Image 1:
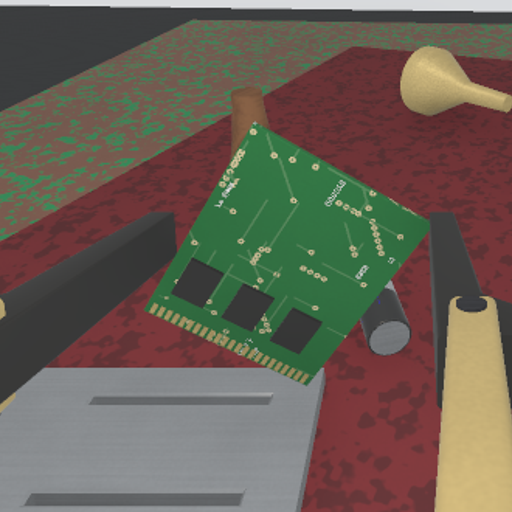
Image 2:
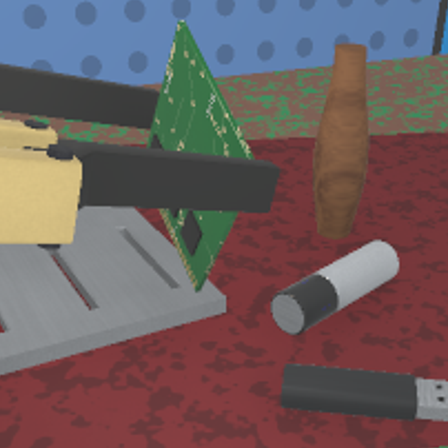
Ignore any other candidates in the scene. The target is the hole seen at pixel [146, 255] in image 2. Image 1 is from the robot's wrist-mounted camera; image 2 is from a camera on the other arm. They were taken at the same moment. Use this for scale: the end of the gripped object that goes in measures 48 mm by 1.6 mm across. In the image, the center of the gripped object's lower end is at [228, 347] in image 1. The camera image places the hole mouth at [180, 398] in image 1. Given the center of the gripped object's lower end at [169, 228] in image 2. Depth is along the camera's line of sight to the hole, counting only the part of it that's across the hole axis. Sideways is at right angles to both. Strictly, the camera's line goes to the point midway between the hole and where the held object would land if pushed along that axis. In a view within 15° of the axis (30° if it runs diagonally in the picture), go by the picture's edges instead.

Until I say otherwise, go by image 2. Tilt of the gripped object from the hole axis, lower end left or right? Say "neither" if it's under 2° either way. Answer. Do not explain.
Left
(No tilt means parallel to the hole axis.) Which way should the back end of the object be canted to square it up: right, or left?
It should be canted left.
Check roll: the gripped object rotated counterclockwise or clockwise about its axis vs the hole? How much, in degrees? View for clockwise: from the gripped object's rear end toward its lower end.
0°
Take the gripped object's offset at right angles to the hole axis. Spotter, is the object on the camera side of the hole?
Yes
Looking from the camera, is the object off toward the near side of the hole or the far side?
Near side
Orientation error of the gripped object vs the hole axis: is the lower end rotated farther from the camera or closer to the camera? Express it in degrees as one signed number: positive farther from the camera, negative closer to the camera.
31
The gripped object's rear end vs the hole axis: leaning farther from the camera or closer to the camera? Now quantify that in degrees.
Closer, 31°
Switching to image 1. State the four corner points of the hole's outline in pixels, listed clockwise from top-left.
[93, 394], [270, 394], [268, 403], [87, 403]
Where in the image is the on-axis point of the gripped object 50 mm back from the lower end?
[320, 214]
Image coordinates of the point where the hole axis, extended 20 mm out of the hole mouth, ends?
[167, 342]
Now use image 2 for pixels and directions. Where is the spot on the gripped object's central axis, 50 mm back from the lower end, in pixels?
[206, 125]
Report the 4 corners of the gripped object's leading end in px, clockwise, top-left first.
[141, 170], [145, 169], [199, 290], [195, 291]
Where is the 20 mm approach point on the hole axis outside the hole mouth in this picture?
[143, 201]
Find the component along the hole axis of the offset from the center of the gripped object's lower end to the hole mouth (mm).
16 mm
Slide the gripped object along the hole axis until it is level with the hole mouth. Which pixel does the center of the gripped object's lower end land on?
[171, 271]
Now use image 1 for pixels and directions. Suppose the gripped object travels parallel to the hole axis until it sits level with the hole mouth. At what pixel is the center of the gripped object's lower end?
[236, 391]
